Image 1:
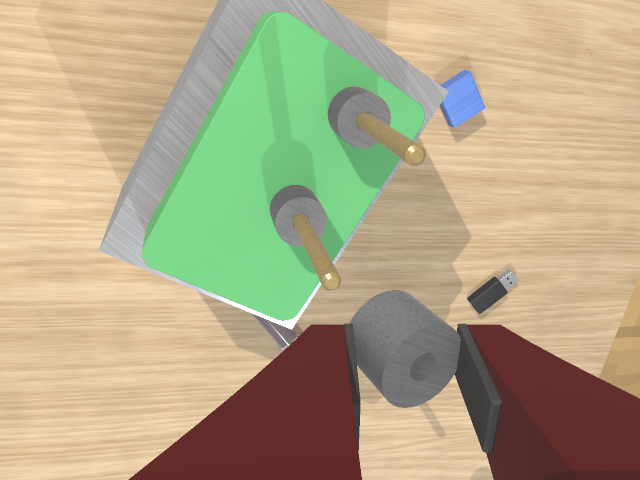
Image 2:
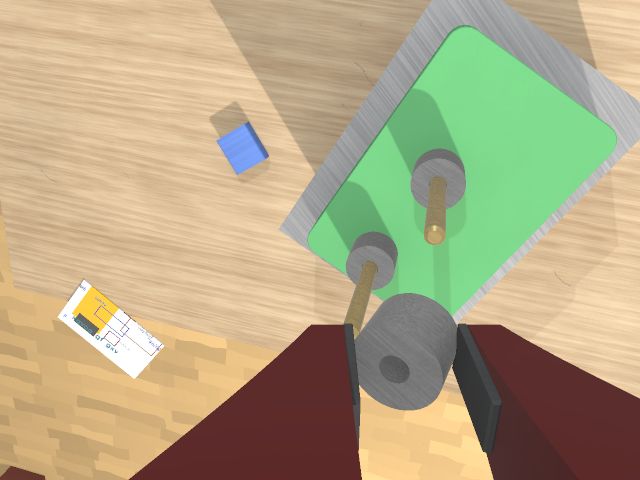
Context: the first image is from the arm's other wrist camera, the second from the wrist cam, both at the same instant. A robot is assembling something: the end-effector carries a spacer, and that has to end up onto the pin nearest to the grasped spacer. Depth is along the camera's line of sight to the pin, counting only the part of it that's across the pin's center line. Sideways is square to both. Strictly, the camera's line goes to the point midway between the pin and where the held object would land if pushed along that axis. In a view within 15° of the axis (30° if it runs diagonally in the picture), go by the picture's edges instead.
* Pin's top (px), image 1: (332, 283)
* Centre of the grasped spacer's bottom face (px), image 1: (383, 328)
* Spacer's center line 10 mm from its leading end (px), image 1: (407, 351)
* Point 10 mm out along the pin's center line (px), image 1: (340, 299)
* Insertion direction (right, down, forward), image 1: [-0.22, -0.40, 0.89]
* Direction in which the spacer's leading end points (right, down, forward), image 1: [-0.44, -0.38, 0.82]
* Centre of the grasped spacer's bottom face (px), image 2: (415, 331)
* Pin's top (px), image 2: (434, 237)
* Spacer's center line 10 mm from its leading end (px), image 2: (402, 354)
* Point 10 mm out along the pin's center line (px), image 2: (433, 251)
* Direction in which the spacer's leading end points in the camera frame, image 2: [0.44, -0.36, 0.82]
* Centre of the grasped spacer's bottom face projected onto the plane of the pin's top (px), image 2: (422, 261)
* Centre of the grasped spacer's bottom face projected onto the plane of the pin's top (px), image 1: (341, 258)

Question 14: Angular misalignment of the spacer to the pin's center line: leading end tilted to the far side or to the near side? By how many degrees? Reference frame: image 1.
6° to the near side

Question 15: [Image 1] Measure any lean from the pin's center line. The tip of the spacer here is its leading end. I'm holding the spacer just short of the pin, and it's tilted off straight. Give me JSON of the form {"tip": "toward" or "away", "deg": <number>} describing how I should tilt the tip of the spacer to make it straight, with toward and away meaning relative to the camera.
{"tip": "away", "deg": 6}

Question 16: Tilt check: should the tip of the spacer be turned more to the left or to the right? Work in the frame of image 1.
right

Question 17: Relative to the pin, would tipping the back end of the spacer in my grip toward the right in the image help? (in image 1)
No

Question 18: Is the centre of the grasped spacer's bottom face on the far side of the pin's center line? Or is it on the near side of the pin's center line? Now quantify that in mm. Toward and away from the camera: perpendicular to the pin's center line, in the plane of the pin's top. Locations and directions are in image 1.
6.5 mm to the near side

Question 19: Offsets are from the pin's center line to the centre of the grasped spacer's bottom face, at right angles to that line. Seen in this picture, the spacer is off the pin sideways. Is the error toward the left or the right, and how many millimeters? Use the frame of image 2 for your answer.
Toward the left, 2.8 mm

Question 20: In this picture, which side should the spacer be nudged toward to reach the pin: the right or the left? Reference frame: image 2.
It should be nudged toward the right.
